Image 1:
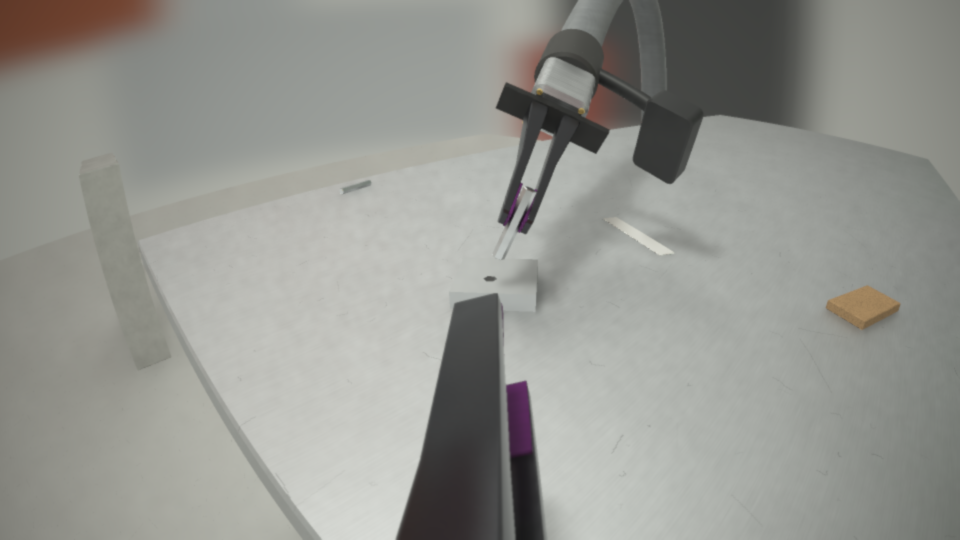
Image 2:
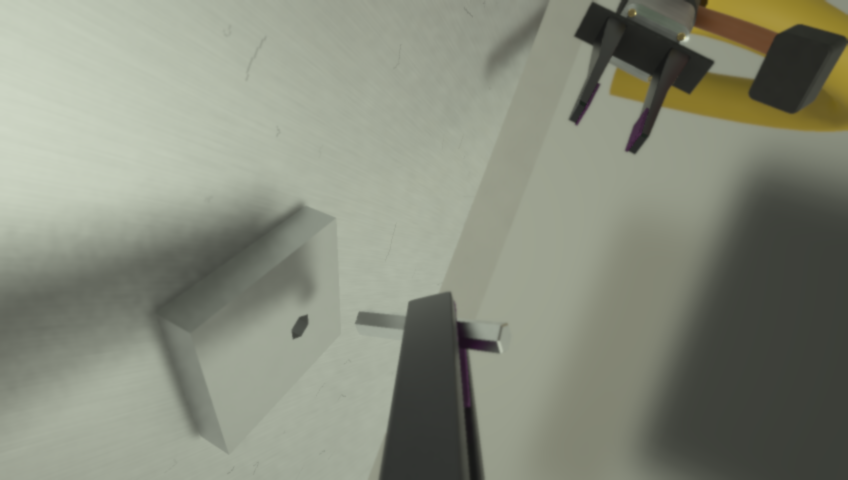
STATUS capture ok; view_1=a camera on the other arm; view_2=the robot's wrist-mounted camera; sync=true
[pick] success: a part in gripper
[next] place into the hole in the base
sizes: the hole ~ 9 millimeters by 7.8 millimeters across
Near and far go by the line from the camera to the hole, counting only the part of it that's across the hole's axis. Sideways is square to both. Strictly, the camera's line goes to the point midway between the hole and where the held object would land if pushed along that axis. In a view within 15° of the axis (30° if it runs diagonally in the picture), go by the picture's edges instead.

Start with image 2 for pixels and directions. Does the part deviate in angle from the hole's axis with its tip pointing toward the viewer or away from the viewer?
Away
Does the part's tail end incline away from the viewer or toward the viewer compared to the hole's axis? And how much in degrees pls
20° toward
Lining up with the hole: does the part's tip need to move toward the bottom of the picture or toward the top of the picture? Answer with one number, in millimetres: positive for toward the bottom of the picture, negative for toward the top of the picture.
9.6
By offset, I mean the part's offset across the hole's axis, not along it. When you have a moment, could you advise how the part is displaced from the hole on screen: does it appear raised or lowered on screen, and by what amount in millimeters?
Raised, 9.6 mm
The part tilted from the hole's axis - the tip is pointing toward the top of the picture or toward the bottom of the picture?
Down
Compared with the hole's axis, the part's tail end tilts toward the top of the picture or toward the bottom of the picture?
Up
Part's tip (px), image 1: (498, 257)
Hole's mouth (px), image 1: (490, 278)
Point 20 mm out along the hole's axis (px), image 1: (489, 249)
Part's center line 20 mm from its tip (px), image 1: (511, 229)
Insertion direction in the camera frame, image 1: [0.03, 0.91, 0.41]
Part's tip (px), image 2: (362, 321)
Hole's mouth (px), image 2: (300, 326)
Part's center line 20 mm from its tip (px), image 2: (416, 328)
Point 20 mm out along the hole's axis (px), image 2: (353, 353)
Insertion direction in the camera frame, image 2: [-0.88, -0.34, 0.34]
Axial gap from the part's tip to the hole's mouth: 18.2 mm
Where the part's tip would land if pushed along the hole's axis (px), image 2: (314, 298)
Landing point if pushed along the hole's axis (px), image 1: (498, 284)
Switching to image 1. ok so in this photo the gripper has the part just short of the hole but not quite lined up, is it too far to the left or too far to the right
too far to the right
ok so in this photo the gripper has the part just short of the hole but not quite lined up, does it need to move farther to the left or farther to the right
farther to the left
